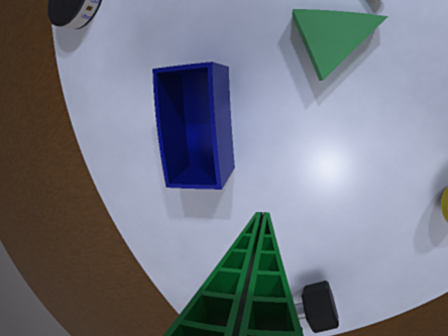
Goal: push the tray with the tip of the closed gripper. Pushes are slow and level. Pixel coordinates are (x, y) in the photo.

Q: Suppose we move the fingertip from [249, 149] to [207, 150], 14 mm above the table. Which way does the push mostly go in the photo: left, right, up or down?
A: left

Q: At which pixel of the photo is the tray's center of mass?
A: [198, 123]

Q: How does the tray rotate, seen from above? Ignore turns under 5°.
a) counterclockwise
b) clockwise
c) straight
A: b
